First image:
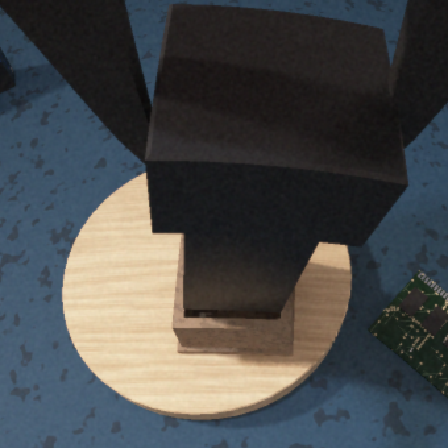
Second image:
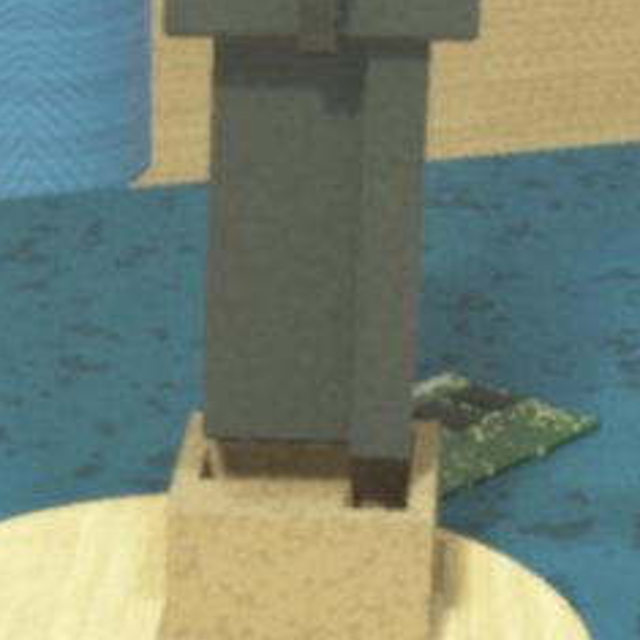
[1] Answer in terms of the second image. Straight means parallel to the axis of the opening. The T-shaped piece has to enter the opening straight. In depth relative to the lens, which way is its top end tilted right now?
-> Away from the lens
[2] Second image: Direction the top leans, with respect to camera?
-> Away from the camera.
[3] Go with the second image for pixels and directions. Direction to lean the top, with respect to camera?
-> Toward the camera.
